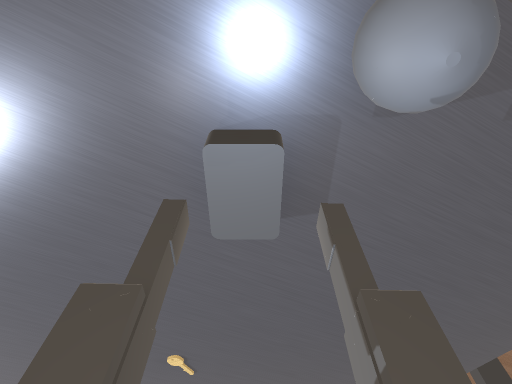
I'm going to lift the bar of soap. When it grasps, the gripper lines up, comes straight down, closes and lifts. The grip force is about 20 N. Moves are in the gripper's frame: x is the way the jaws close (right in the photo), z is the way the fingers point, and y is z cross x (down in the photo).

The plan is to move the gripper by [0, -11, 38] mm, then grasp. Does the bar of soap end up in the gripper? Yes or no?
No
